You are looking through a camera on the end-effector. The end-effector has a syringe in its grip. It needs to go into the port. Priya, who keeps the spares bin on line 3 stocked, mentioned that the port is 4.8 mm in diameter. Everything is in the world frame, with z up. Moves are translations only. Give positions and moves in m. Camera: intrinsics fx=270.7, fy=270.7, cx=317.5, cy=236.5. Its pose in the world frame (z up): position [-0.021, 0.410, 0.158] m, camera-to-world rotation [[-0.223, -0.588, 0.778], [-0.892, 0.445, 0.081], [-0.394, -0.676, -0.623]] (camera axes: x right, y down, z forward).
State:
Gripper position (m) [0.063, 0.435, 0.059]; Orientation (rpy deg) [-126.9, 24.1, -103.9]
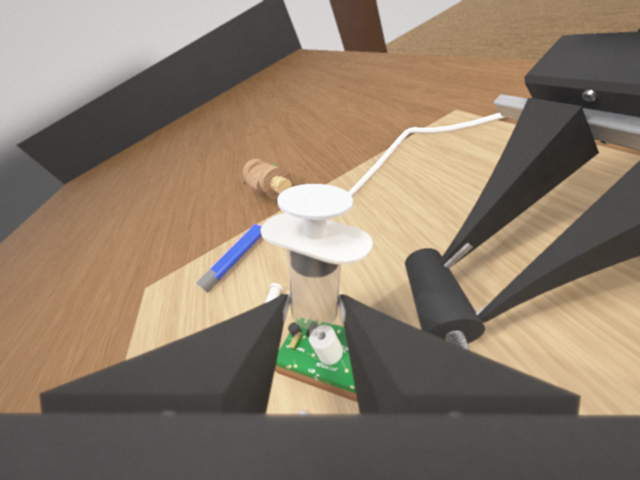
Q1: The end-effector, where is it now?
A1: [0.063, 0.435, 0.059]

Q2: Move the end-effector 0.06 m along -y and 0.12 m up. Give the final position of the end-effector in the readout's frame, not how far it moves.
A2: [0.063, 0.375, 0.179]
